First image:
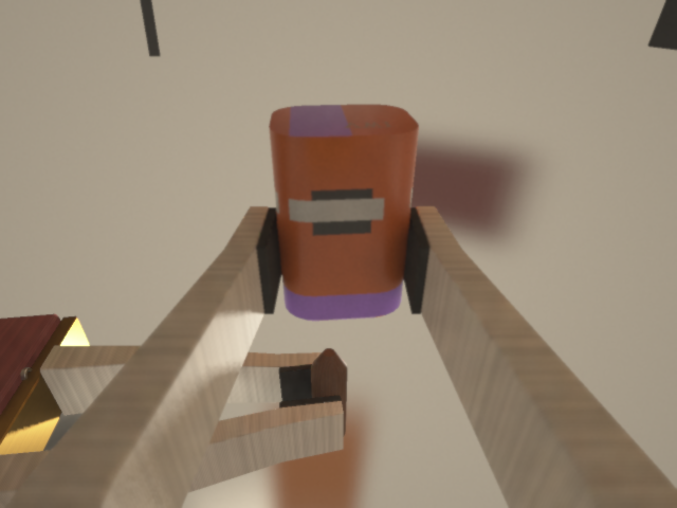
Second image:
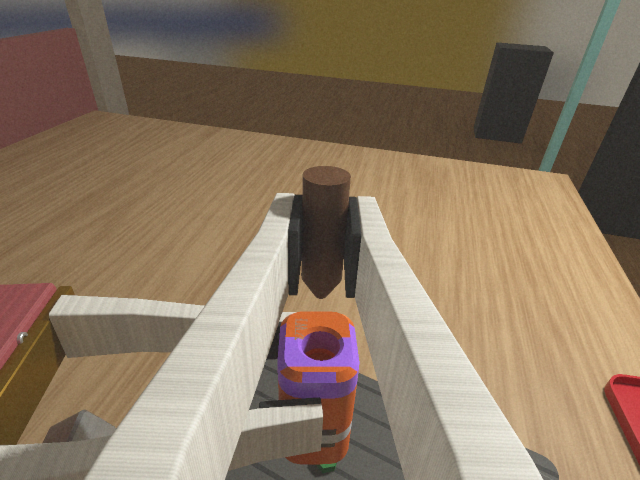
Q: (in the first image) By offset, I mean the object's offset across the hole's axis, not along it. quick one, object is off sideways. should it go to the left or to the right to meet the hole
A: to the right
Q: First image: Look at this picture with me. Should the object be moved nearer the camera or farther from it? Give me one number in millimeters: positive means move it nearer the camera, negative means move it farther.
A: -1 mm
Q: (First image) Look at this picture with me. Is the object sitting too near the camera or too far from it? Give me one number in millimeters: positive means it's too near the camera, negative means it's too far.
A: +1 mm
